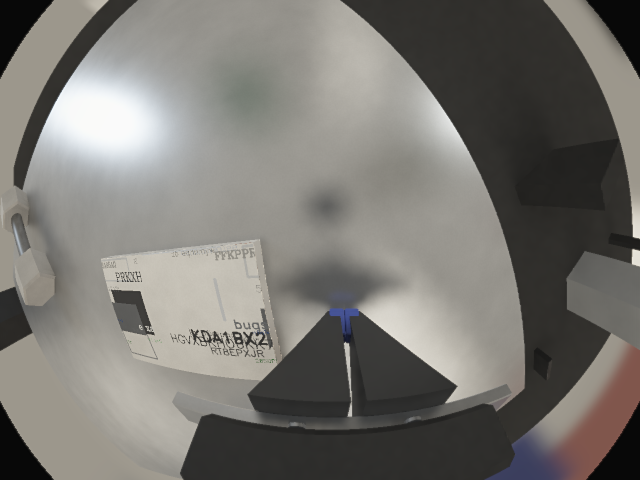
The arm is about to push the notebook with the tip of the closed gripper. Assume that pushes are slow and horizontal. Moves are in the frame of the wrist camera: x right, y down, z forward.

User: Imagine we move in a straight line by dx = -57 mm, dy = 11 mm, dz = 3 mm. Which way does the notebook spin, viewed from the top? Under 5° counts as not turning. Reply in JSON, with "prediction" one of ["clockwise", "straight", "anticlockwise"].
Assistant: {"prediction": "straight"}

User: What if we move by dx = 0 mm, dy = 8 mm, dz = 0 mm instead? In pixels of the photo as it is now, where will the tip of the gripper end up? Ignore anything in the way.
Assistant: (342, 327)
